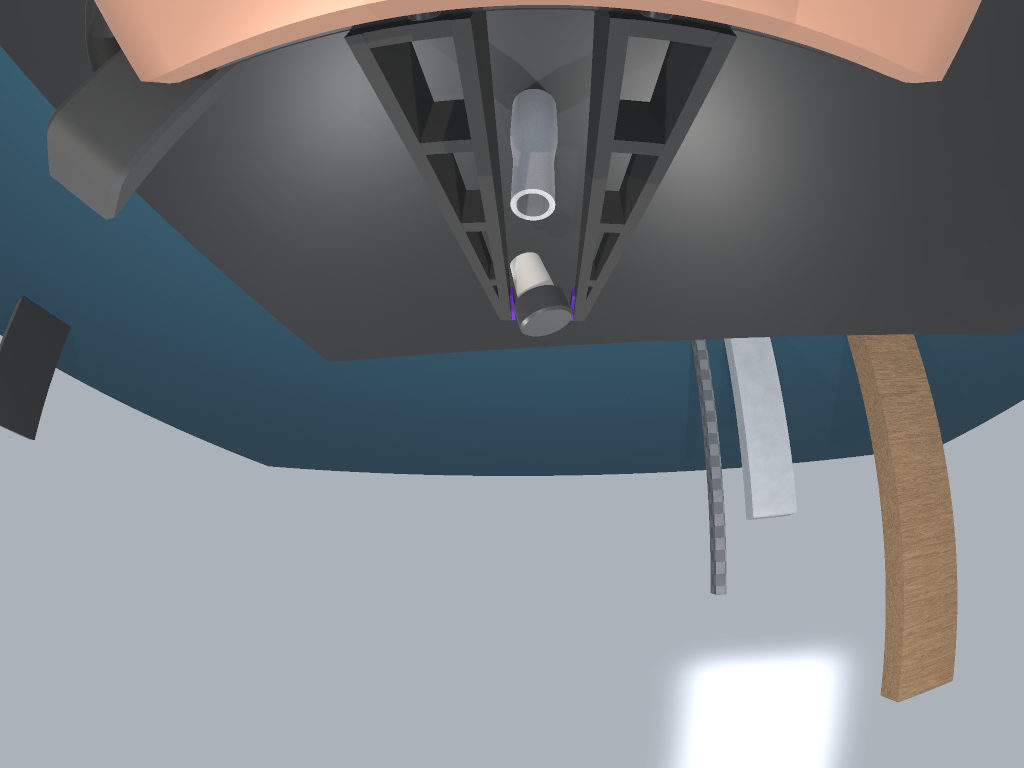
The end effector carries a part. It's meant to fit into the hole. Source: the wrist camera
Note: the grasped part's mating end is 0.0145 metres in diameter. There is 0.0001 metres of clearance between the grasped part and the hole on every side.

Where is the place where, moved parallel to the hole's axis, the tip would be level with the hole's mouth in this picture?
(526, 201)
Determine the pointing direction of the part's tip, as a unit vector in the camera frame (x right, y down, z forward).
[-0.27, -0.90, 0.35]
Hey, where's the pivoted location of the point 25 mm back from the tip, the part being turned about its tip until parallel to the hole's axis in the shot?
(523, 315)
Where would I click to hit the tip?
(525, 262)
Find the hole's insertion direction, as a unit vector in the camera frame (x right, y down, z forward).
[0.04, -0.92, 0.39]
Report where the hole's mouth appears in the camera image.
(532, 205)
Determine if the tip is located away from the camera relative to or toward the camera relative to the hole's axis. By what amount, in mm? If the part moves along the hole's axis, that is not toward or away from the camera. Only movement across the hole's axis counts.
toward, 2 mm
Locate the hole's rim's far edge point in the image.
(532, 216)
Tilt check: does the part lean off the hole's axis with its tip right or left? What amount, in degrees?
left, 18°
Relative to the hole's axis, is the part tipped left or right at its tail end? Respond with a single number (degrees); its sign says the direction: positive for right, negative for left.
18
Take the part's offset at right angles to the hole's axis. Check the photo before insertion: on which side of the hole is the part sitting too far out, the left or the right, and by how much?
The left, 3 mm
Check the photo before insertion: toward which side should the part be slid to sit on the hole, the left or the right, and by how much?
The right, 3 mm
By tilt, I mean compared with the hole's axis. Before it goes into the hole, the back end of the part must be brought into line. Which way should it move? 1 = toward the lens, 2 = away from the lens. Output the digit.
1
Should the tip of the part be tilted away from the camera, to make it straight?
Yes
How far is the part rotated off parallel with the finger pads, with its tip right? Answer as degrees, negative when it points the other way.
-18
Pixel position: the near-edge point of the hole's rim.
(533, 193)
